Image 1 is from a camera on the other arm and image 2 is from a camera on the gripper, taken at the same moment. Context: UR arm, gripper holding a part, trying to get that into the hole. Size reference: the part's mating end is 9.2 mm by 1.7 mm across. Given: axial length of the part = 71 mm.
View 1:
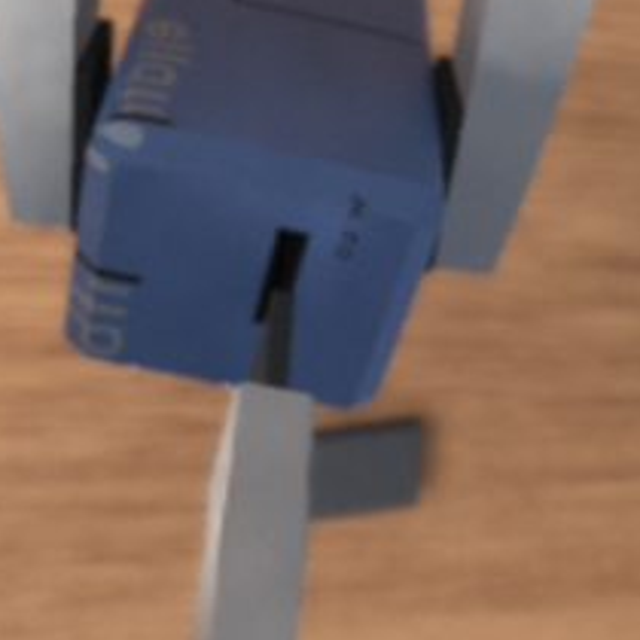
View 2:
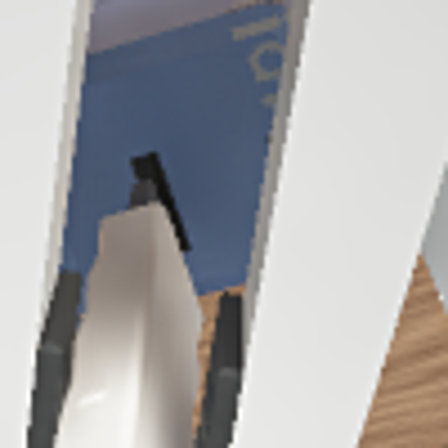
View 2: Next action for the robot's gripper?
It's lined up and straight, so slide it straight in.
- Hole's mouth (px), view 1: (280, 279)
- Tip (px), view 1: (272, 334)
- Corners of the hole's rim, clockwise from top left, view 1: (280, 229), (306, 235), (280, 326), (255, 320)
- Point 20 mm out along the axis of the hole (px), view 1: (262, 457)
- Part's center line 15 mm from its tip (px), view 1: (257, 477)
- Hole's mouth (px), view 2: (160, 205)
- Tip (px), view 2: (159, 226)
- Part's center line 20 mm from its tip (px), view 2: (147, 307)
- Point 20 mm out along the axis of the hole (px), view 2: (149, 279)
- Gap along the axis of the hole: 6.8 mm
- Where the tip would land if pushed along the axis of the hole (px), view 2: (162, 203)
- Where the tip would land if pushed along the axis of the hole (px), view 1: (277, 280)
